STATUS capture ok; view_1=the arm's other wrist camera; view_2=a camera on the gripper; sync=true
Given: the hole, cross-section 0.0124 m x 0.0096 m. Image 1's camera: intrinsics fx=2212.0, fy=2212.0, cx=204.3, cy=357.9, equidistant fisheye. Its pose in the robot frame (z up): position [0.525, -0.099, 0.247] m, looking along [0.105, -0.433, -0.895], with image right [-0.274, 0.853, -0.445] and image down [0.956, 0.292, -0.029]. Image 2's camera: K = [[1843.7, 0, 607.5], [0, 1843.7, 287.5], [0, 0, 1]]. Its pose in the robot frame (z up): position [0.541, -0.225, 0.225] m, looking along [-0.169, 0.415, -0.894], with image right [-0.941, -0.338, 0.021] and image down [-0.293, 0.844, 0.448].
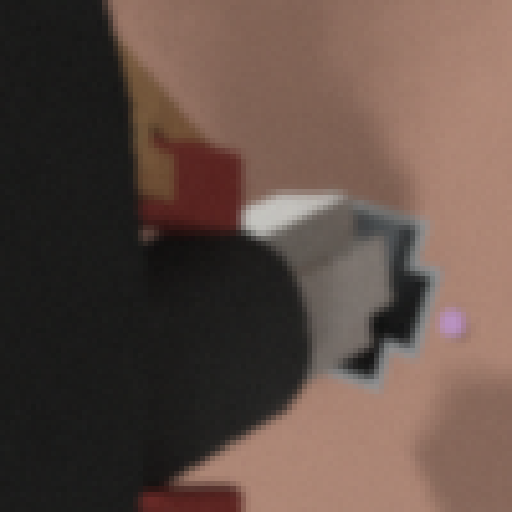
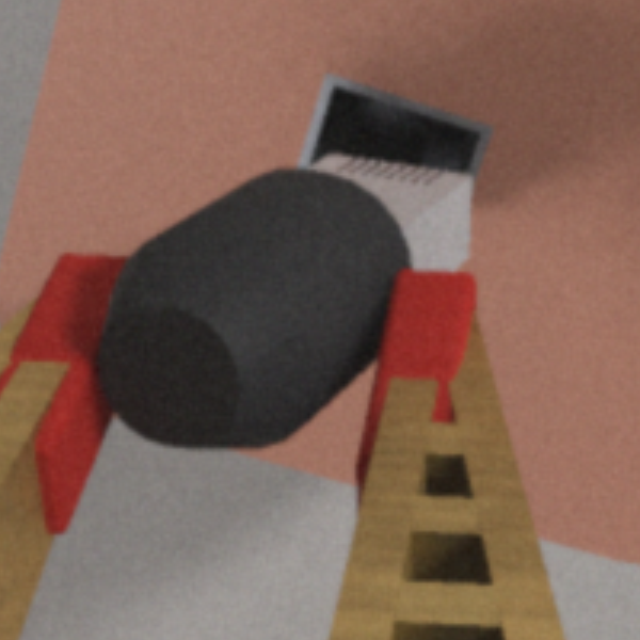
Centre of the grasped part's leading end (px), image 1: (324, 269)
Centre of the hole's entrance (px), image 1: (354, 291)
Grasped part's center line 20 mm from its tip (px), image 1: (186, 342)
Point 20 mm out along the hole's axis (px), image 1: (246, 275)
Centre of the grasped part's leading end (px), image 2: (400, 204)
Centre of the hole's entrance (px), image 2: (394, 149)
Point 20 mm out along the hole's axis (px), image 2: (371, 256)
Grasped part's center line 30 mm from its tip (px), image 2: (215, 342)
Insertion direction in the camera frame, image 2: [-0.02, -0.45, 0.89]
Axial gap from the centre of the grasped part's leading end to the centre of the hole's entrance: 8.6 mm
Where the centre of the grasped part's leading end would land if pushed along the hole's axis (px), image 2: (409, 161)
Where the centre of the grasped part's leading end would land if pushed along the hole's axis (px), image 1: (367, 276)
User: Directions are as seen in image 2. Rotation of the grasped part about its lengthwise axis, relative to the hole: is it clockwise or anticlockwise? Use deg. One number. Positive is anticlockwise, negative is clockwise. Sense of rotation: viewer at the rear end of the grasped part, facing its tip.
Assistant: 17
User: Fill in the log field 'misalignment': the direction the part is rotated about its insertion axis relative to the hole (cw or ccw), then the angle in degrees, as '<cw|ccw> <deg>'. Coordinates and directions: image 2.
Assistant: ccw 17
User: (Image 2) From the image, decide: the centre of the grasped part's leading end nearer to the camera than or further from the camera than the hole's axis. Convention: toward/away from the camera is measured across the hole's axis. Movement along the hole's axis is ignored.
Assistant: Further
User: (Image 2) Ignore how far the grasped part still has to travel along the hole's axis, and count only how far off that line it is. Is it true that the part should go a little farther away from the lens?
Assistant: No
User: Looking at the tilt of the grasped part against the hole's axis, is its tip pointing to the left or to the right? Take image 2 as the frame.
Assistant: Right
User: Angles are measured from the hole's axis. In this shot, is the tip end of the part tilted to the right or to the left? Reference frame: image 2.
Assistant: It's tilted to the right.
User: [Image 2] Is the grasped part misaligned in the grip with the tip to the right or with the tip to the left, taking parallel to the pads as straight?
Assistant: Right
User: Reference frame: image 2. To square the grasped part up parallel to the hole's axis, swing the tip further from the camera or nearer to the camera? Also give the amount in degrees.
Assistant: Nearer, 2°
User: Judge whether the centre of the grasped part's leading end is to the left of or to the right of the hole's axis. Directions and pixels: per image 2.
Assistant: Right
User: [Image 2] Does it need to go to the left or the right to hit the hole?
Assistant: left
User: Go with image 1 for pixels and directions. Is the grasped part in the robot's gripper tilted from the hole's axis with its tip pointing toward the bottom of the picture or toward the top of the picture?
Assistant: Up
